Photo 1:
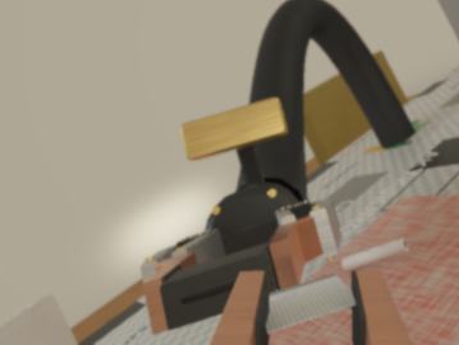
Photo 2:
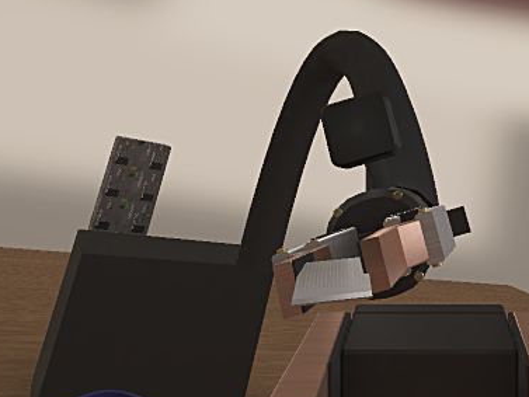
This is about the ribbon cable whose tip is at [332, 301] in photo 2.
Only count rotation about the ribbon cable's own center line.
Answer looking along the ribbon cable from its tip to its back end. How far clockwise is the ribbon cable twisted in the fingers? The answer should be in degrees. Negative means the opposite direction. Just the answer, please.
13.5
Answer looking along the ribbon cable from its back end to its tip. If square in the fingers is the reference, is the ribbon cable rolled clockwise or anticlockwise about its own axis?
Anticlockwise
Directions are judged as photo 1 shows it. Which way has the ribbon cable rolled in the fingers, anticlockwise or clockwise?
Anticlockwise
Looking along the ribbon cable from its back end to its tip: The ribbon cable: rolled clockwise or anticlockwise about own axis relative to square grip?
Anticlockwise
